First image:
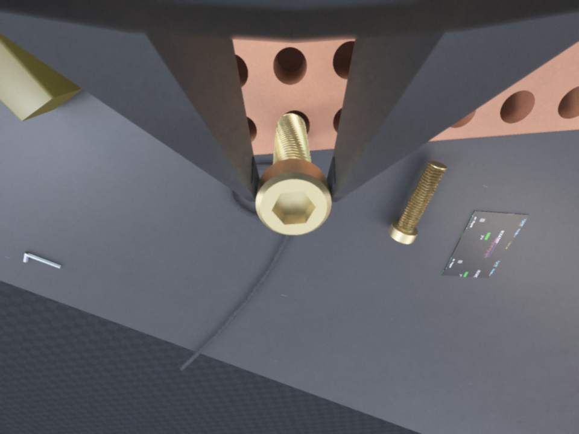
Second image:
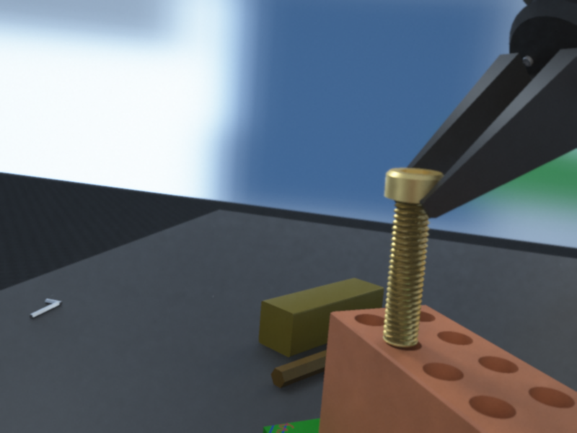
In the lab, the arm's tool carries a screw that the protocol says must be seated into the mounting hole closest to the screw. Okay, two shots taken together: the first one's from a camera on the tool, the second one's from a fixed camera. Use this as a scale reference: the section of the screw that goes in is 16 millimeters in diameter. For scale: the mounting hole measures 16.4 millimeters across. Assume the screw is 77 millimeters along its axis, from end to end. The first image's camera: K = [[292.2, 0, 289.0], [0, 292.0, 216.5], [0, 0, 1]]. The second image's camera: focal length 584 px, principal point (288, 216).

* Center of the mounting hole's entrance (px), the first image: (294, 126)
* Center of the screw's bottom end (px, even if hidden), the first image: (290, 127)
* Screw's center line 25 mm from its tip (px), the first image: (291, 145)
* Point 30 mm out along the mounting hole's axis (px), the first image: (294, 145)
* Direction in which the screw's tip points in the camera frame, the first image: [-0.01, -0.59, 0.81]
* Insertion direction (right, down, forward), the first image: [0.01, -0.55, 0.83]
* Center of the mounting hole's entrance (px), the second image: (403, 343)
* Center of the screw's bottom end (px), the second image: (400, 340)
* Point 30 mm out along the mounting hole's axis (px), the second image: (411, 279)
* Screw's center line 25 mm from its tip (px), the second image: (404, 288)
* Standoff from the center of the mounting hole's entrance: 0.5 mm
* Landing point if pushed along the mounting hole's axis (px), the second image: (399, 341)
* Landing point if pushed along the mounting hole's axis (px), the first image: (290, 127)
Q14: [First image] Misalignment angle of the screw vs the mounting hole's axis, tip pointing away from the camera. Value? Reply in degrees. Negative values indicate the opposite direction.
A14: -2
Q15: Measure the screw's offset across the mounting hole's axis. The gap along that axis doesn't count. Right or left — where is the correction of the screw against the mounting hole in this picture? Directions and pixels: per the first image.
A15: Right
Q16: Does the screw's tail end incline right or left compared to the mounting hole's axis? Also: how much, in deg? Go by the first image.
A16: 1° right
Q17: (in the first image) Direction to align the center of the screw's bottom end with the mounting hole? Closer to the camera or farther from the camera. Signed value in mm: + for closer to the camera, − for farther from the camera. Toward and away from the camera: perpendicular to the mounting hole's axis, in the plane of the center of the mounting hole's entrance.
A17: 0.7
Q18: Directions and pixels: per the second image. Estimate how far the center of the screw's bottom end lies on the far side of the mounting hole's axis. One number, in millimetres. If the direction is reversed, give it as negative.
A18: 1.4
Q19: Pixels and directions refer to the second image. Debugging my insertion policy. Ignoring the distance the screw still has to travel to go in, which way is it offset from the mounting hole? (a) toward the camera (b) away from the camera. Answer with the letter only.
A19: b
